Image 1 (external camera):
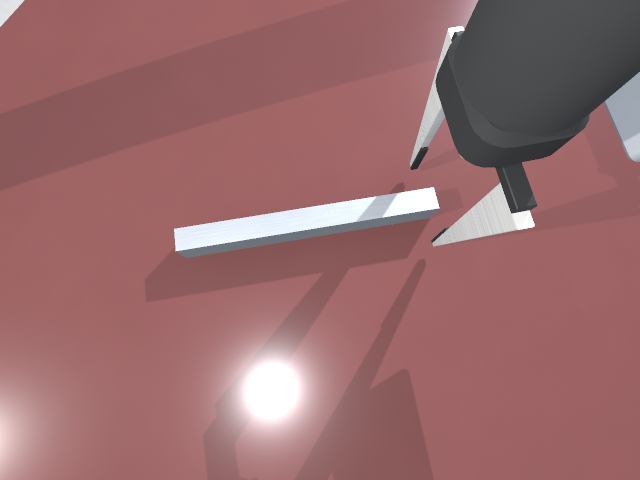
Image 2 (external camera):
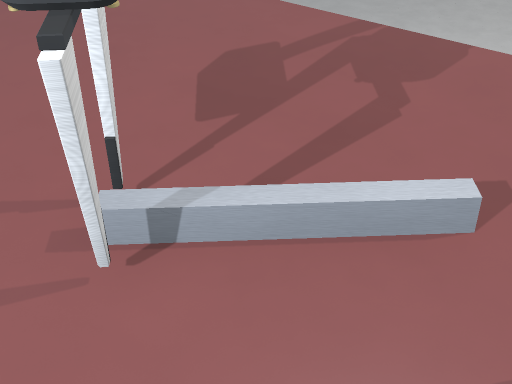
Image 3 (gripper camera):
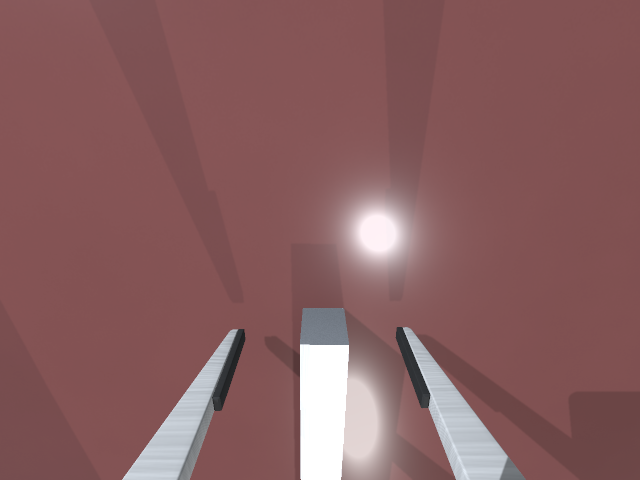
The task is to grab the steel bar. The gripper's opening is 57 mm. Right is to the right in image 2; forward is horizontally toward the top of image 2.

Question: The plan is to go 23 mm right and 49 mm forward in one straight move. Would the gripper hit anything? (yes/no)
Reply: yes
